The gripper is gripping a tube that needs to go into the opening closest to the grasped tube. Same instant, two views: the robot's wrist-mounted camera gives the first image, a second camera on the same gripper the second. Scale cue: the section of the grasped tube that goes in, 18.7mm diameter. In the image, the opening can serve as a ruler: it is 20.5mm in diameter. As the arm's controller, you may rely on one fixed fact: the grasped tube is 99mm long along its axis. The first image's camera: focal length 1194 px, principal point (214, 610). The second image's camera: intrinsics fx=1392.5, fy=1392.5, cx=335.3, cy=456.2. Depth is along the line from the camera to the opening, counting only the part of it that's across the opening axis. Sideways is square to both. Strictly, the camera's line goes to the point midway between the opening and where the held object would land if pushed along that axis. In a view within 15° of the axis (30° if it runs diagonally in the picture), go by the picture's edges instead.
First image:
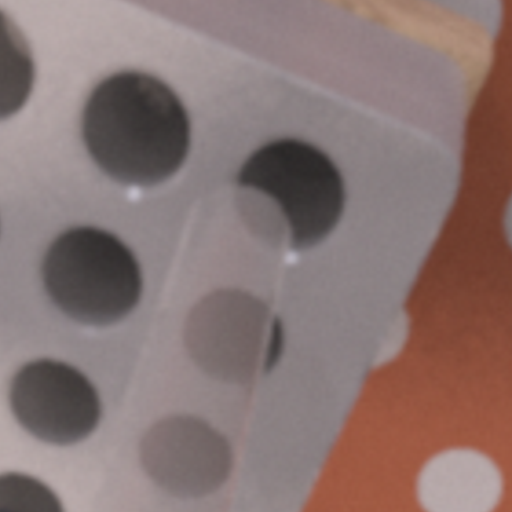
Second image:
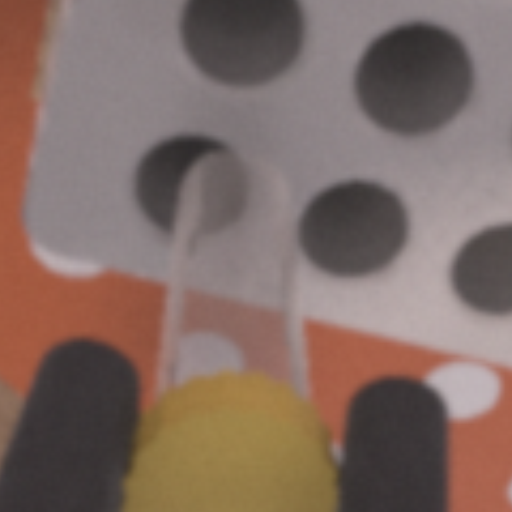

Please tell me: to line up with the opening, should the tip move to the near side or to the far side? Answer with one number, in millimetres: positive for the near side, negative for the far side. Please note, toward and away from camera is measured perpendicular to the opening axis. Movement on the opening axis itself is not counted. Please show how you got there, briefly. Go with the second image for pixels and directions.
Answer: The second image: tip at (234, 201), opening at (192, 191)
The first image: tip at (239, 230), opening at (287, 199)
Let g be the gap along the axis, d the offset away from the second image's camera, and s the offset to the right in the second image
s ≈ 7.2 mm
In the second image it looks 1.5 mm out along the axis: 0.49 g + 0.87 d - 0.03 s = 1.5
In the first image it looks 8.2 mm out along the axis: 0.34 g - 0.89 d + 0.31 s = 8.2
Solving: g = 9.2 mm, d = -3.2 mm
So: -3.2
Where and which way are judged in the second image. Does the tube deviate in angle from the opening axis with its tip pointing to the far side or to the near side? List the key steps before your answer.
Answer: If it were straight, the tube would be seen about 30° from end-on
It's seen about 19° from end-on
Its back end leans 30 - 19 = 11° to the near side, so its tip points to the far side
So: far side
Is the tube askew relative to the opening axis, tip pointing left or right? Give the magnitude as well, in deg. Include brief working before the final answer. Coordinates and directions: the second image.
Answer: Tip at (234, 201)
50 mm back along its center line: (233, 321)
If it were straight, that would be at (244, 379)
The difference has a component of 9.7 px left
At about 7.2 px/mm, that's 9.7 / 7.2 = 1.3 mm
Its back end leans asin(1.3 / 50) = 1° that way, so its tip points right
So: 1 degree right
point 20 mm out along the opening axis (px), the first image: (271, 238)
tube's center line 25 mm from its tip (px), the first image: (216, 311)
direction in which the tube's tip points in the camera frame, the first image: [0.16, -0.74, 0.66]
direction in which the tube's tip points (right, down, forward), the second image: [-0.06, -0.49, 0.87]
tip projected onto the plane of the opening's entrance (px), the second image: (233, 174)
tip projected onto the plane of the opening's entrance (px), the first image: (248, 213)
